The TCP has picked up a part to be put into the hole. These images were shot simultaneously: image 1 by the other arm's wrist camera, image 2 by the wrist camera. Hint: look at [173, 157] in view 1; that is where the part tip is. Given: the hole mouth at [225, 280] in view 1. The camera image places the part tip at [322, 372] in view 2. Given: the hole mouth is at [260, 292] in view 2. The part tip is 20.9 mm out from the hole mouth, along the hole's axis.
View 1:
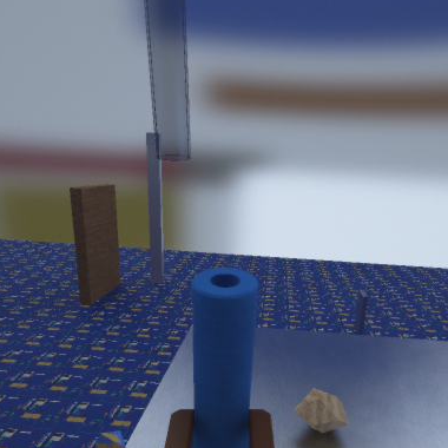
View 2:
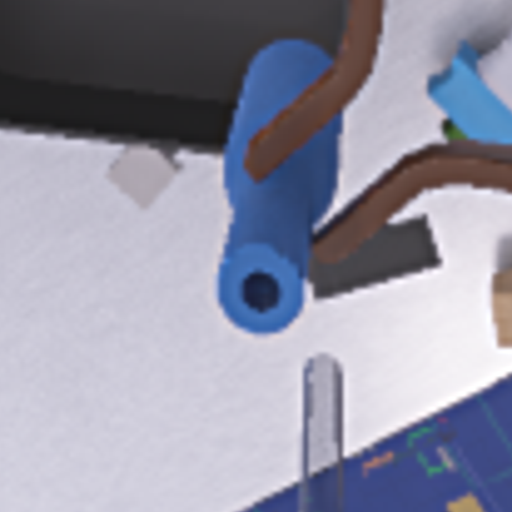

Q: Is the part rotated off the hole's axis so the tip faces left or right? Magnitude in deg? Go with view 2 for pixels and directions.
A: 1 degree left
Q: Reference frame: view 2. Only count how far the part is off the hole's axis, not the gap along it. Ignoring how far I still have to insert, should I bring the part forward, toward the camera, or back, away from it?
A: I should bring it forward.
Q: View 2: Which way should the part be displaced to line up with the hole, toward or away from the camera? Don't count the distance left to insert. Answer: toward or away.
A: toward
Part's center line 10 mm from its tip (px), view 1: [168, 72]
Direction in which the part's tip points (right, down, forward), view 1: [-0.05, 0.89, 0.44]
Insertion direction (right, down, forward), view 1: [-0.06, 0.90, 0.43]
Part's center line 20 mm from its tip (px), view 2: [322, 442]
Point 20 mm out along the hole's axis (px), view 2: [250, 349]
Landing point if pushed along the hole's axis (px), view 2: [327, 311]
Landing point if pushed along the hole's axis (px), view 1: [178, 293]
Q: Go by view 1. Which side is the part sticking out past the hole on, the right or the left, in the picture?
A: left
